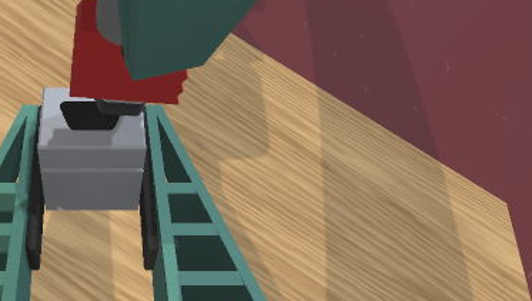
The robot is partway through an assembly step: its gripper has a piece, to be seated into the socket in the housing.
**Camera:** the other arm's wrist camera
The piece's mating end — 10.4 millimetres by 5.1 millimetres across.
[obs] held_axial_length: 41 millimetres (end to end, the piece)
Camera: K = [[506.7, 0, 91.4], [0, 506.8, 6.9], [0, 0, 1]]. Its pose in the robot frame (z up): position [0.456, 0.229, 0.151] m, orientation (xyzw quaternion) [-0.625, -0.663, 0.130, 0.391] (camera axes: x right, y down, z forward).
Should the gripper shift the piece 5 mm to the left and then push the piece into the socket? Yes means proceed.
No. Tilt the piece's tail end 5 degrees to the left, pivoting on its tip. Then make that move, and guide it straight in.

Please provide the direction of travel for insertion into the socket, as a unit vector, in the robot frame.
[0.07, 0.35, -0.93]

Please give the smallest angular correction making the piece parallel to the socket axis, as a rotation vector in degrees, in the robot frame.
[5, -1, 0]

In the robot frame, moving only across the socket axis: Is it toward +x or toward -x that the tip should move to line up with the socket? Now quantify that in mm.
0 mm

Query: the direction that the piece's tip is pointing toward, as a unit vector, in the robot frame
[0.06, 0.27, -0.96]

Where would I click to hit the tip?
[119, 103]

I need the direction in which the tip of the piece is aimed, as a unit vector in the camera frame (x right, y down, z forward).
[-0.08, 0.73, 0.68]

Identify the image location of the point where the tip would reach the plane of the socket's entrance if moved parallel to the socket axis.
[119, 115]

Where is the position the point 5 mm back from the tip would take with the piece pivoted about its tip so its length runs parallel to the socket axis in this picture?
[121, 85]
